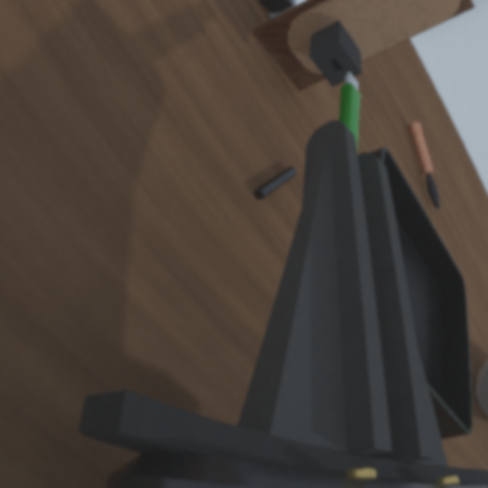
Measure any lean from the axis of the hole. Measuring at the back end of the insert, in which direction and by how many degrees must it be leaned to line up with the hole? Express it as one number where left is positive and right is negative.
-2°
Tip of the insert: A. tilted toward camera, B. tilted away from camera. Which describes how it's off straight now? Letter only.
B
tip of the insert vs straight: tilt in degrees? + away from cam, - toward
+13°
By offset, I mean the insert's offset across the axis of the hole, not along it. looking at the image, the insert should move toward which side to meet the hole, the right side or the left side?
the left side
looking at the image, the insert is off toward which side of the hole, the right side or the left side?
the right side
